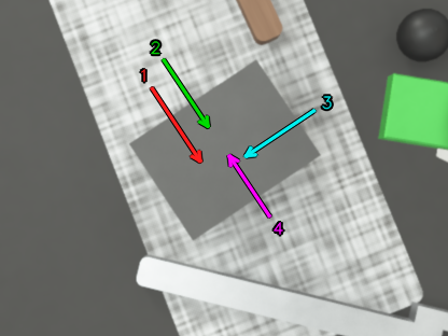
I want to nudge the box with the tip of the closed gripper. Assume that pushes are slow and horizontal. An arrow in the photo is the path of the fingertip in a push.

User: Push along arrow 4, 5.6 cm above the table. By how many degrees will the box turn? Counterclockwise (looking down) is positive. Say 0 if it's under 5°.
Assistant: 0
